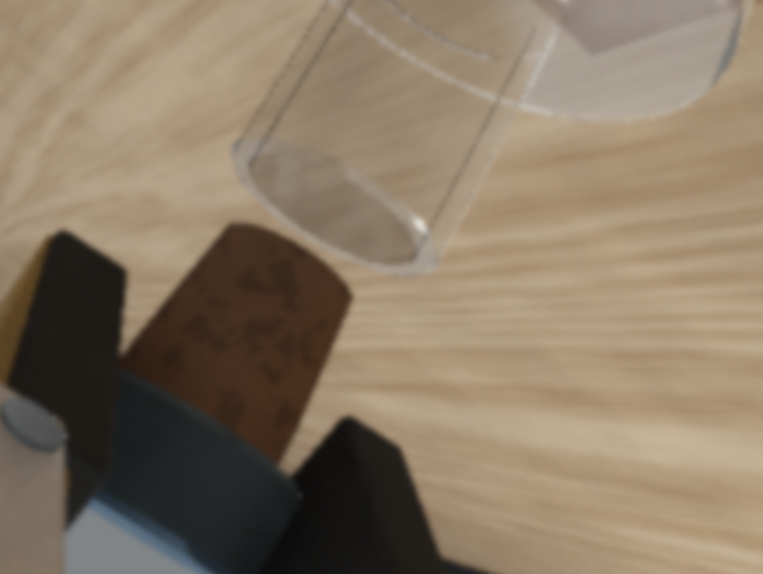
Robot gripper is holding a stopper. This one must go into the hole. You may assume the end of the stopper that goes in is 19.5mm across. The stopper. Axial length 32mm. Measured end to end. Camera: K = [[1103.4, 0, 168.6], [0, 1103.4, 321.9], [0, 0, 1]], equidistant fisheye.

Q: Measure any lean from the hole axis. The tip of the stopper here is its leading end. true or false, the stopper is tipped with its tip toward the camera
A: false
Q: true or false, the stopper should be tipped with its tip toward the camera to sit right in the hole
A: true
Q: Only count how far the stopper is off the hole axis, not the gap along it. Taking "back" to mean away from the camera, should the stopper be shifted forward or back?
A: forward
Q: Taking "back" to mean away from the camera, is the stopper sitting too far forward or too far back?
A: too far back
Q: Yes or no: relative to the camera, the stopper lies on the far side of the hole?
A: Yes
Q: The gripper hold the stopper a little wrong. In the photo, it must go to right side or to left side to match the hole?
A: Right side
